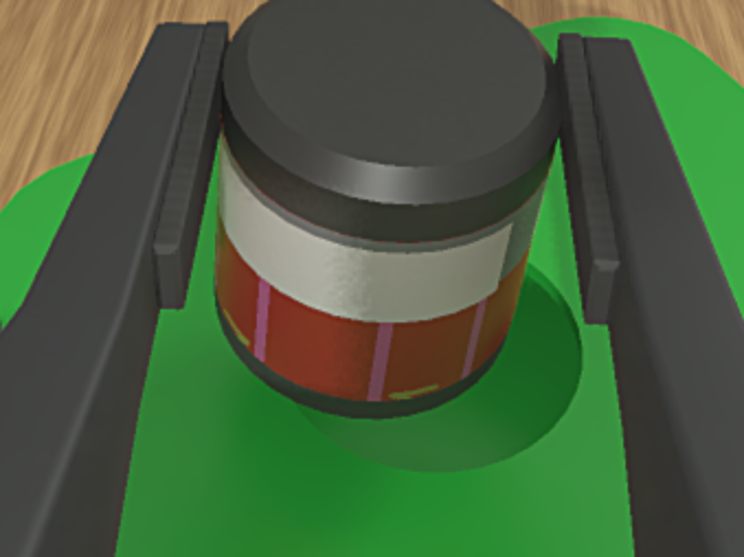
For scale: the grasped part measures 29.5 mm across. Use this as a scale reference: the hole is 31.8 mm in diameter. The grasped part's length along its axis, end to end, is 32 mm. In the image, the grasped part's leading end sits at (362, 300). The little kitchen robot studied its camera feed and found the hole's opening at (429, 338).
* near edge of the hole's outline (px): (427, 472)
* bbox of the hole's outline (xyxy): [276, 229, 582, 472]
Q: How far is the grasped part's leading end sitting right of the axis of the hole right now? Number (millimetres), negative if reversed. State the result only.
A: -7
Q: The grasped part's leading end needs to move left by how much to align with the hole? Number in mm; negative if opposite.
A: -7
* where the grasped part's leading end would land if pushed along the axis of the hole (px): (361, 348)
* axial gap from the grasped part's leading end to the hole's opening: 7 mm
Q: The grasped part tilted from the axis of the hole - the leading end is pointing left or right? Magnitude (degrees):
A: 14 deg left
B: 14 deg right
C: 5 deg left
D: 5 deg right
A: C
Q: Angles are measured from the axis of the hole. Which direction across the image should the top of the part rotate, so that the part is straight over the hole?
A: Left
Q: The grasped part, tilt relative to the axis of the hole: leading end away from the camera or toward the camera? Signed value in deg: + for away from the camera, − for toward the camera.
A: 3
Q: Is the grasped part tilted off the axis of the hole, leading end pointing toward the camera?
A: no
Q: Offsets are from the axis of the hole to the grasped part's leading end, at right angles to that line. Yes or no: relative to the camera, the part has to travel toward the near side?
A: No
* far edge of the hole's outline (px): (430, 229)
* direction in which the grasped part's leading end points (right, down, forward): [-0.10, 0.80, 0.58]
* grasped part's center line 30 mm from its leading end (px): (394, 76)
